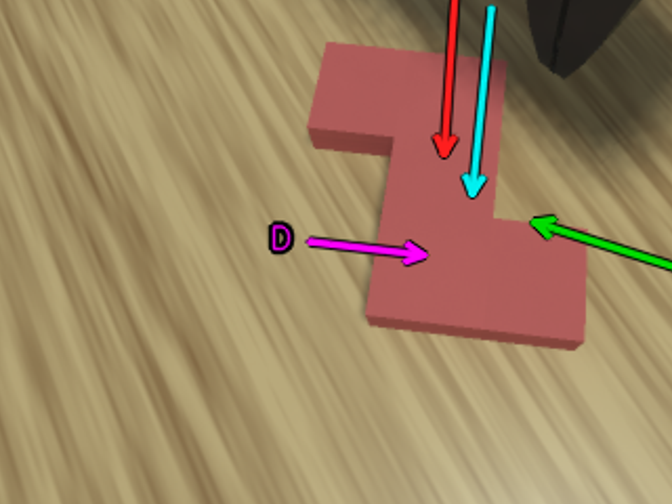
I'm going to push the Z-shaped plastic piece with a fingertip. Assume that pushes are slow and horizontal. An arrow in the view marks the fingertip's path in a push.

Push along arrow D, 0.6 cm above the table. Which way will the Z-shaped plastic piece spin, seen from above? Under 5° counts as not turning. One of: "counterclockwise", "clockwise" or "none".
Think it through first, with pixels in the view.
The push goes from [310, 241] to [423, 255].
In the view, it goes mostly right.
The center of mass is at [442, 186].
The push's line passes below the center of mass.
Pushing right, below the center of mass, turns it counterclockwise.
Answer: counterclockwise
